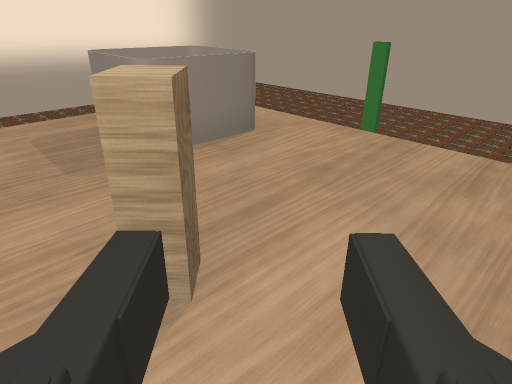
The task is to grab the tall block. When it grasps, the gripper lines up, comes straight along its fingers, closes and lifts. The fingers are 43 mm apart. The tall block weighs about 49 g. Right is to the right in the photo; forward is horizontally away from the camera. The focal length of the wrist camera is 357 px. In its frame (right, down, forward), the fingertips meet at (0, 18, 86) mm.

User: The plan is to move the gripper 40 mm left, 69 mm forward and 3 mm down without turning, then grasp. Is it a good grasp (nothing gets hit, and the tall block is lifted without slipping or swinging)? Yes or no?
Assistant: Yes

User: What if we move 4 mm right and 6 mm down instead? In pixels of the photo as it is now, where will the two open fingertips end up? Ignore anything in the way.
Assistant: (185, 286) and (358, 288)

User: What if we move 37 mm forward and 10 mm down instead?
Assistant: (193, 222) and (316, 224)

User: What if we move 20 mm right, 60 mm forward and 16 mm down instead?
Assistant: (250, 208) and (355, 209)

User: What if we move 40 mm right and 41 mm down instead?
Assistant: (318, 381) and (466, 382)

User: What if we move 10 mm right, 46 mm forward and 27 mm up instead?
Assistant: (222, 111) and (354, 112)

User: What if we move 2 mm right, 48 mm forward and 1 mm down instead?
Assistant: (201, 186) and (319, 187)

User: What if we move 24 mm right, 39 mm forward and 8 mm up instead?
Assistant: (262, 171) and (392, 173)
